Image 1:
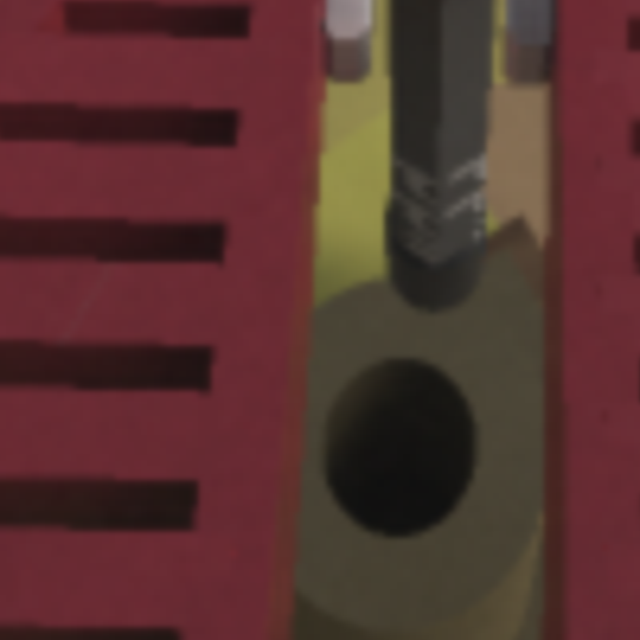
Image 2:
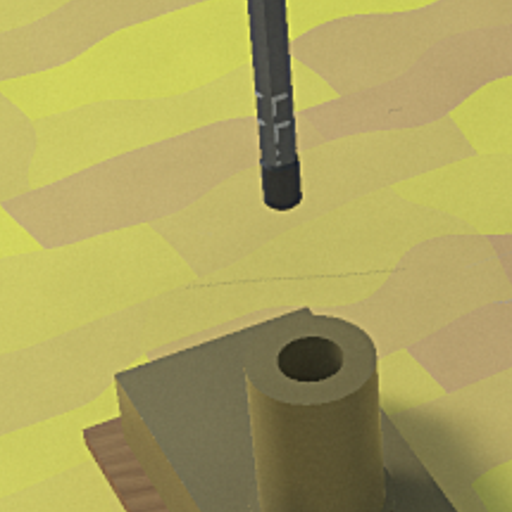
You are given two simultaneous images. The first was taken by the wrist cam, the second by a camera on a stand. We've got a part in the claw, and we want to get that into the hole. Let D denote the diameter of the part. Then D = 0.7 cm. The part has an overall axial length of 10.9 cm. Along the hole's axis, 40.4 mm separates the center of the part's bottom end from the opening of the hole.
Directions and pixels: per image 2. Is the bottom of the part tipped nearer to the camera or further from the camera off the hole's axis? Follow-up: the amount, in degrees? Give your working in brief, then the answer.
Bottom at (283, 202)
30 mm back along its center line: (272, 68)
If it were straight, that would be at (271, 68)
The difference has a component of 0.1 px nearer to the camera
At about 3.44 px/mm, that's 0.1 / 3.44 = 0.0 mm
Its top leans asin(0.0 / 30) = 0° that way
=> 0°
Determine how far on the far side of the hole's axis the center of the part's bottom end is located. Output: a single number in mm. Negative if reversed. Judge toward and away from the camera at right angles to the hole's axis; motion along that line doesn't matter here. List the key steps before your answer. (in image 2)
Image 2: bottom at (283, 202), hole at (310, 359)
Image 1: bottom at (435, 262), hole at (399, 445)
Let g be the gap along the axis, d the offset away from image 2's camera, and s the offset to the right in image 2
s ≈ -2.6 mm
In image 2 it looks 28.8 mm out along the axis: 0.74 g + 0.68 d = 28.8
In image 1 it looks 10.9 mm out along the axis: 0.23 g - 0.96 d - 0.14 s = 10.9
Solving: g = 40.2 mm, d = -1.4 mm
=> -1.4
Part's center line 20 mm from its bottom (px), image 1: (437, 160)
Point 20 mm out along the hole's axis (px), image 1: (400, 373)
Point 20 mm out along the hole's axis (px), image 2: (304, 280)
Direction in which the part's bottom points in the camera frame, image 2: [-0.01, 0.73, 0.69]
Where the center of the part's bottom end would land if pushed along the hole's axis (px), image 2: (297, 364)
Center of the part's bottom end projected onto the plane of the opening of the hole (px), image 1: (428, 422)
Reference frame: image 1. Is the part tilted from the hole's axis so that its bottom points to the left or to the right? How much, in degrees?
0°
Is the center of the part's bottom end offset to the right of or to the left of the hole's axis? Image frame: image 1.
Right
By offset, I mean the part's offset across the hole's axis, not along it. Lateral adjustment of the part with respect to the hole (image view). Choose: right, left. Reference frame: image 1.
Left
